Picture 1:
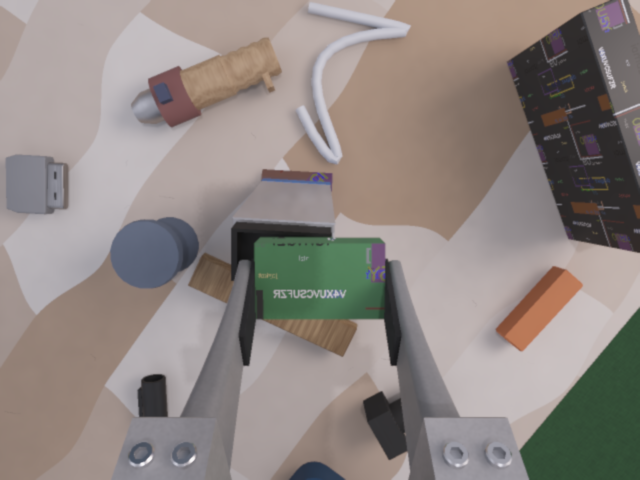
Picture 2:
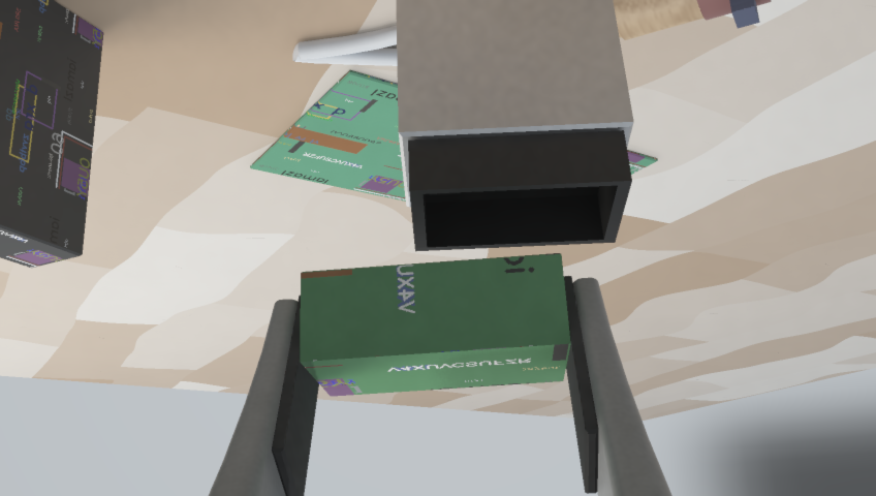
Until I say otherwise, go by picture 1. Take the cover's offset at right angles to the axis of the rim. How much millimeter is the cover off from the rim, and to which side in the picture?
15 mm to the right
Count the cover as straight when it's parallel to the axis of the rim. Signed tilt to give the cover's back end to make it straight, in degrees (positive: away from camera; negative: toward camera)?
+8°
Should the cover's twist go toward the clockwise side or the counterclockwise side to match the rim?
clockwise
